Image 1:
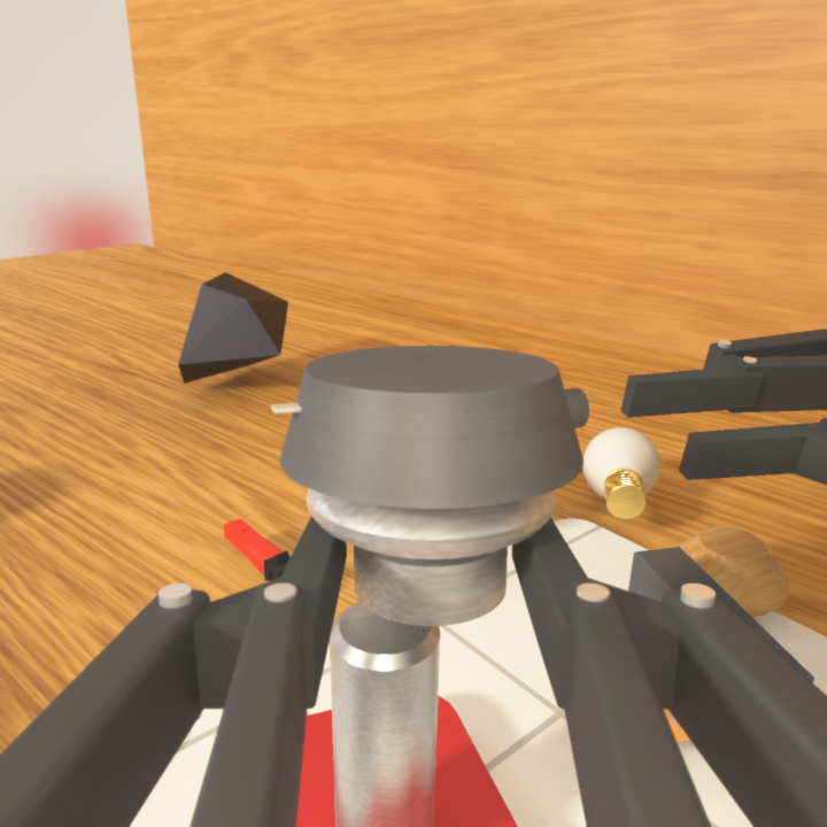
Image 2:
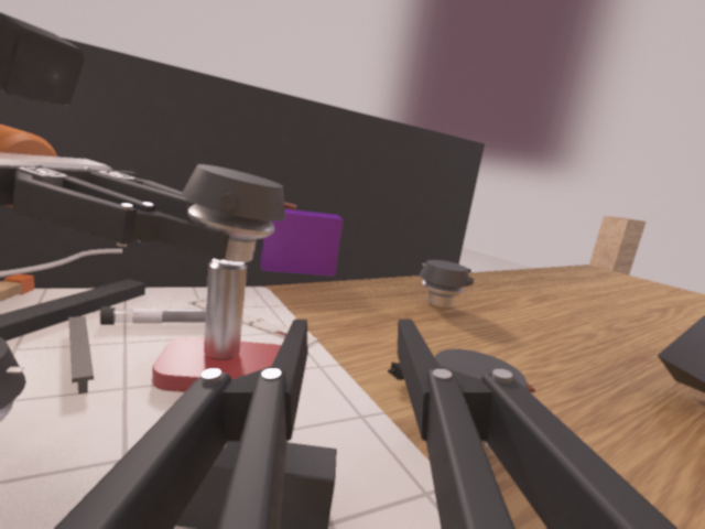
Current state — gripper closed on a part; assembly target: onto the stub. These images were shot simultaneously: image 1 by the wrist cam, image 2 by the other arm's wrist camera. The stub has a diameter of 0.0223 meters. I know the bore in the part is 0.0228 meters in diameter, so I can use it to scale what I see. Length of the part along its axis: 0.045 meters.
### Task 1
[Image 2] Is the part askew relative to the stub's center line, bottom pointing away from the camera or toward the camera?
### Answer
away

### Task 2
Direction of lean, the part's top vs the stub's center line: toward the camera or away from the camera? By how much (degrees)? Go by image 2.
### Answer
3 deg toward

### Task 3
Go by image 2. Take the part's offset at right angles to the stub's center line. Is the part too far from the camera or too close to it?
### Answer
Too close to the camera, by 9.2 mm.

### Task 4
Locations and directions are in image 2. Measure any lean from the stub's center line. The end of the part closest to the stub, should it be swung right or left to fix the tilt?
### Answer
It should be swung right.

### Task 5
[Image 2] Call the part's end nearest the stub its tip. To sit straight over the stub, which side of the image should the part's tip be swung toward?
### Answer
Right
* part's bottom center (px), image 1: [430, 586]
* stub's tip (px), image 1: [384, 623]
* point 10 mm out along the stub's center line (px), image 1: [384, 581]
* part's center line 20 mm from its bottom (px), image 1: [430, 492]
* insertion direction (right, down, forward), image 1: [-0.02, 0.93, 0.37]
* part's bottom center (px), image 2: [225, 253]
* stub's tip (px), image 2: [228, 261]
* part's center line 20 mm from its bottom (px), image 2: [232, 219]
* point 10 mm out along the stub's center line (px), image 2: [229, 245]
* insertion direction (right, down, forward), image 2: [-0.14, 0.96, 0.24]
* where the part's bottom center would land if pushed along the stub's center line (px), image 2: [225, 265]
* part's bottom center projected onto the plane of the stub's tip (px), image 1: [429, 615]

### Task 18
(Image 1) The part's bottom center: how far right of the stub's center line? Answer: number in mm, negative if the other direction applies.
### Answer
8.9
